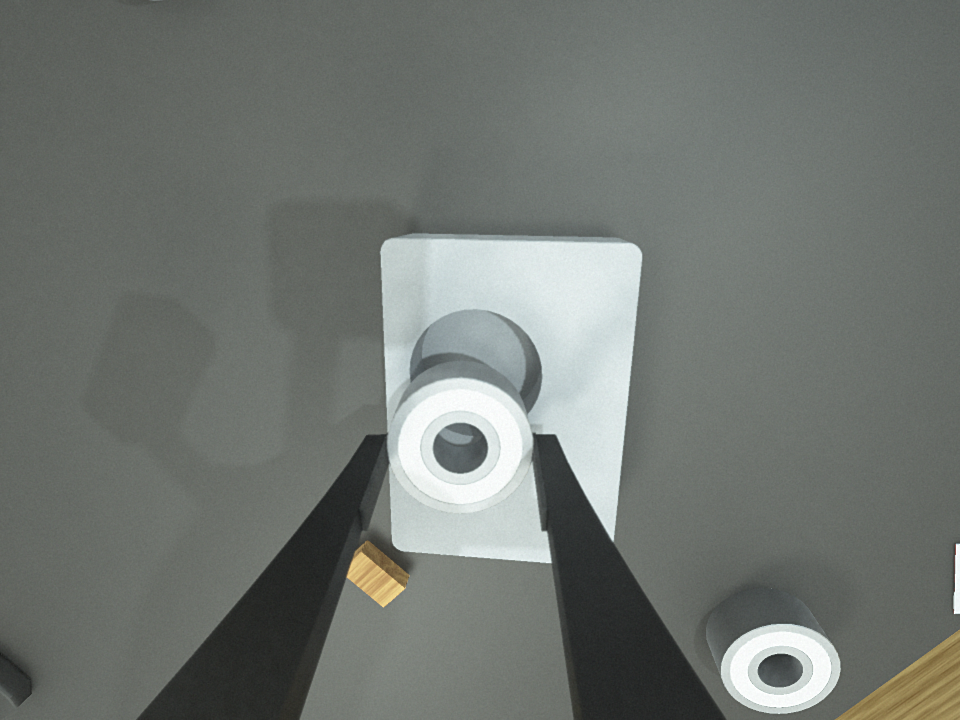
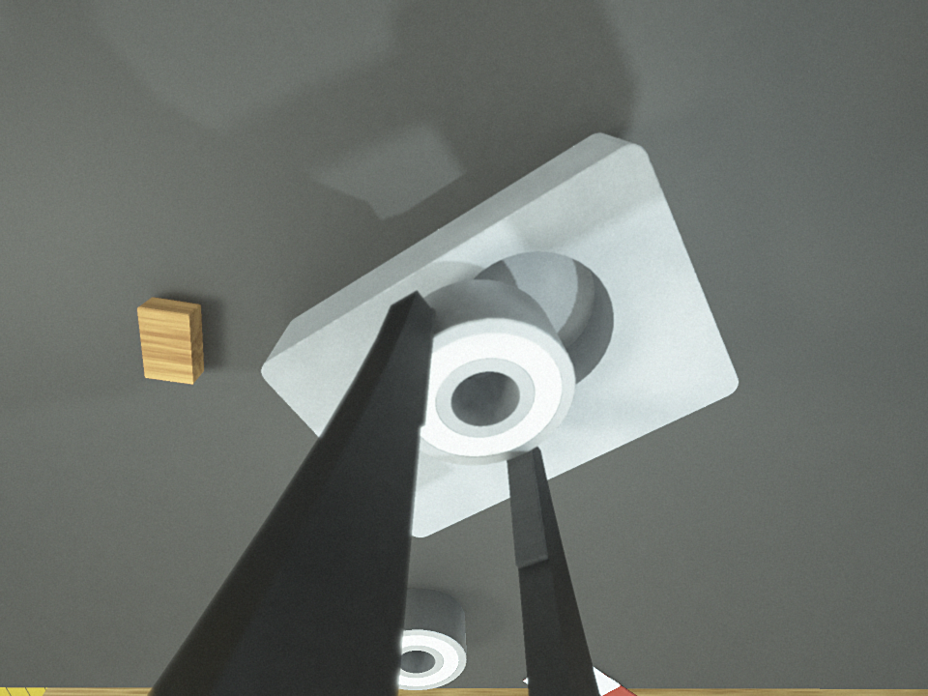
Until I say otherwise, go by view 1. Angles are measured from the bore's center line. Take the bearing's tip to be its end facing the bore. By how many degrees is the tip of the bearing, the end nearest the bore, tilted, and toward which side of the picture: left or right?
6° to the left
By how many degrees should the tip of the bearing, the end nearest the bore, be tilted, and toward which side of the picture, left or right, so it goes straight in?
6° to the right
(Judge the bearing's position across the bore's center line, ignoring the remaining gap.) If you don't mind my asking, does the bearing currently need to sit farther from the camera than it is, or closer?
closer
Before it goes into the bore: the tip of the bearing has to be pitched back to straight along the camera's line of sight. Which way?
Toward the lens
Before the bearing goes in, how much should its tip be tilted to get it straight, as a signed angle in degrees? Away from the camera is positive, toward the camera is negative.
-4°
